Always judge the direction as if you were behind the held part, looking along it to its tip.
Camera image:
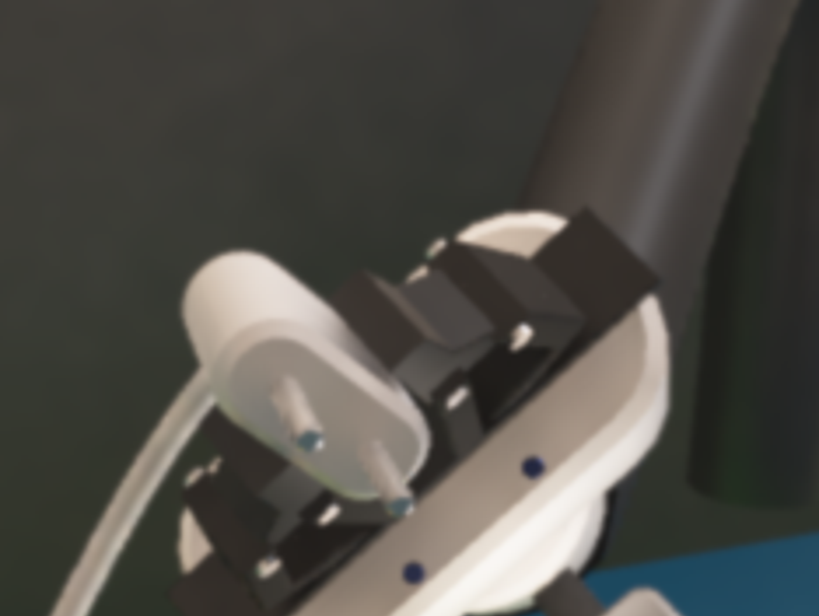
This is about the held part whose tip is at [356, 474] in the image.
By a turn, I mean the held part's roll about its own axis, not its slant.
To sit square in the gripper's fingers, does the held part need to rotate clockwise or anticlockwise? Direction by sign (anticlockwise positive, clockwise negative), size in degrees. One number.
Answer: 7

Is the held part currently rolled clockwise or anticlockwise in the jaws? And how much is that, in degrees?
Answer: clockwise, 7°
